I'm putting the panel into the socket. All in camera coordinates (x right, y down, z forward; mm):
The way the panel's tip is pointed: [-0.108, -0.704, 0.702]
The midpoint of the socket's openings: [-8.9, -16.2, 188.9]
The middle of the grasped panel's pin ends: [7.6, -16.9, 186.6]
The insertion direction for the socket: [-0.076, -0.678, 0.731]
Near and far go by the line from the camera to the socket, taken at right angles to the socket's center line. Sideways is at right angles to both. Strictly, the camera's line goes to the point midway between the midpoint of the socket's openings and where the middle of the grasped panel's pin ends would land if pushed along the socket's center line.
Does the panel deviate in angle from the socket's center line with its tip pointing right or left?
left

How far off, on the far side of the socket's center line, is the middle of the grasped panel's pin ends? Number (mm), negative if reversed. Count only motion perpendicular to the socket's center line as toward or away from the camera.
-0.6

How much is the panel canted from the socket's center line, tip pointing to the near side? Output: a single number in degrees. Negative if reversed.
2.4

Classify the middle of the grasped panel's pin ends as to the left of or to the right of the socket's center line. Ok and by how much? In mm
right, 16.5 mm
